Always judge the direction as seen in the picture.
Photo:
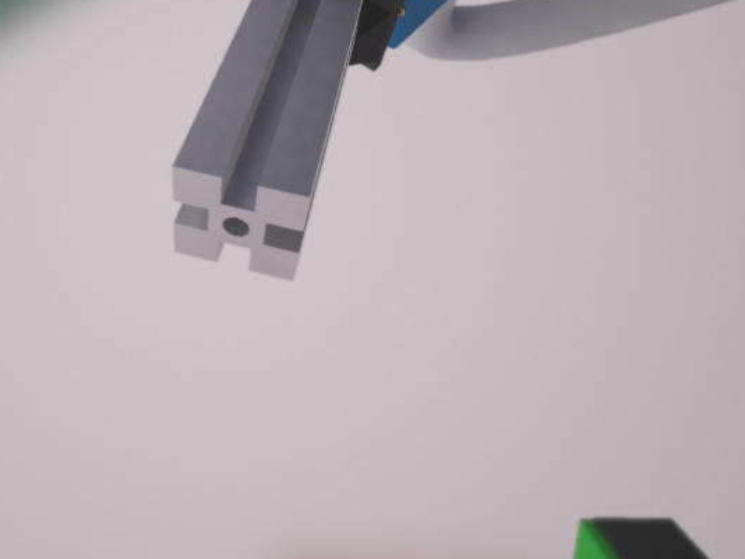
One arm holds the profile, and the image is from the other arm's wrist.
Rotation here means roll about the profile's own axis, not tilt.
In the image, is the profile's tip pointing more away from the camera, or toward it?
toward
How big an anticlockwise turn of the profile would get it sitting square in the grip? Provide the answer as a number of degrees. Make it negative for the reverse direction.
-4
